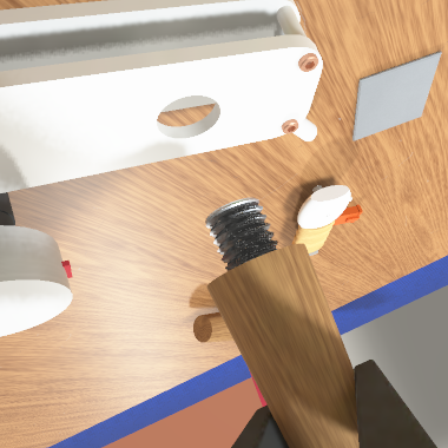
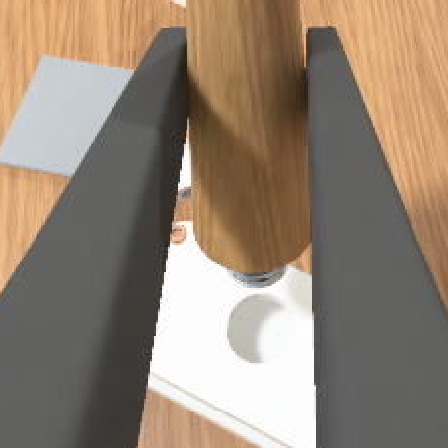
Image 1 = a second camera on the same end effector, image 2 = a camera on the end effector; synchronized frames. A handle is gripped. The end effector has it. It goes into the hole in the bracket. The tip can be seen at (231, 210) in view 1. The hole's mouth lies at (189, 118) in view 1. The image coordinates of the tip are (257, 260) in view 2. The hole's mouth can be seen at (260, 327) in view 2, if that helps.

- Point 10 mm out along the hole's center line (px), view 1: (201, 148)
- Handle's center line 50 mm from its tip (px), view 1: (308, 382)
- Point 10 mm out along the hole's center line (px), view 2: (259, 314)
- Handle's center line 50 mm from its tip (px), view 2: (249, 116)
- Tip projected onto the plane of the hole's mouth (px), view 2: (260, 300)
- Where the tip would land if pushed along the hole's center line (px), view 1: (200, 129)
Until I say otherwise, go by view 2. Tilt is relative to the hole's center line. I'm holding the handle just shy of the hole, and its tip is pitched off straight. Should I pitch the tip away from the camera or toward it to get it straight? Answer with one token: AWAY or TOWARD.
AWAY
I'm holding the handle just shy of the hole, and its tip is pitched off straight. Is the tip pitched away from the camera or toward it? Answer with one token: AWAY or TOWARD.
TOWARD
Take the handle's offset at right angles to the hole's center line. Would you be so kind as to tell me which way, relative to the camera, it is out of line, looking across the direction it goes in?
Away from the camera
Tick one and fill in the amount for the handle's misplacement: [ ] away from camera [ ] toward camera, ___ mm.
Away from camera, 6.8 mm
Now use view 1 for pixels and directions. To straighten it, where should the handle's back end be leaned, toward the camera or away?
It should be leaned toward the camera.
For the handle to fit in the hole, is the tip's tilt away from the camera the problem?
No
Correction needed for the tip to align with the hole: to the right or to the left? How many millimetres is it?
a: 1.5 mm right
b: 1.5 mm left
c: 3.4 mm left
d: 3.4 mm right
b
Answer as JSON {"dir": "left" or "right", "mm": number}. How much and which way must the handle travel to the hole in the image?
{"dir": "left", "mm": 1.5}
